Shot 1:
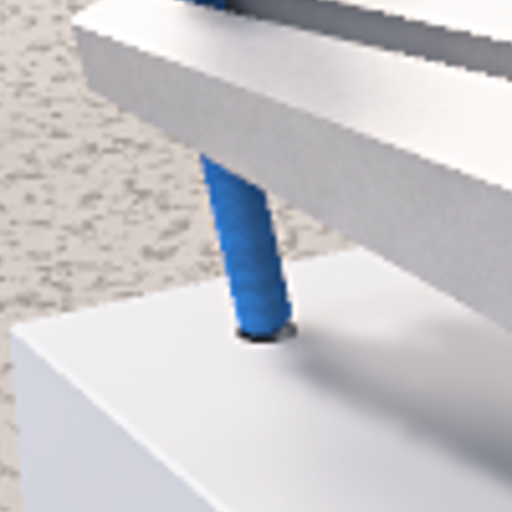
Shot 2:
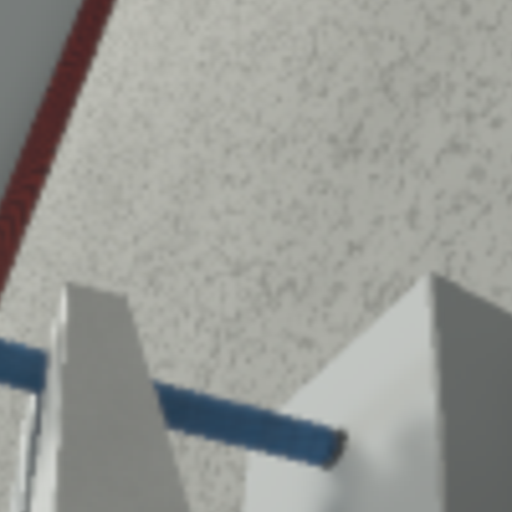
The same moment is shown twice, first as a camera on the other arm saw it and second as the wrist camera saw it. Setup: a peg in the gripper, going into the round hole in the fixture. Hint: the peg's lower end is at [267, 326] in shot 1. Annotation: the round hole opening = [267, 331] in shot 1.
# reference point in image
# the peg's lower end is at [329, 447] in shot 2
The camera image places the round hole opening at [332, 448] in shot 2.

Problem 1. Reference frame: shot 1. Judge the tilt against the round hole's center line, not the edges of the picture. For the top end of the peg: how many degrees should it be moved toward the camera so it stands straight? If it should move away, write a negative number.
-7°
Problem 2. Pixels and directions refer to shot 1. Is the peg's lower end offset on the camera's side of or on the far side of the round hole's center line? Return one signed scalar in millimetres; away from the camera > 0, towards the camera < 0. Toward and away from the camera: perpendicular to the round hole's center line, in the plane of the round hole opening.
0.0
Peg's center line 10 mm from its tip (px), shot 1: [242, 214]
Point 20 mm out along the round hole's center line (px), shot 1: [255, 86]
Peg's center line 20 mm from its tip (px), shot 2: [139, 399]
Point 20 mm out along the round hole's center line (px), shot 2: [161, 370]
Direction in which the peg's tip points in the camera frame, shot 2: [0.95, 0.29, 0.12]
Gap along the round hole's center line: 0.4 mm
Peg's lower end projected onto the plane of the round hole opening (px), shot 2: [332, 448]
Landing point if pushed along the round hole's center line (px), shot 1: [267, 331]
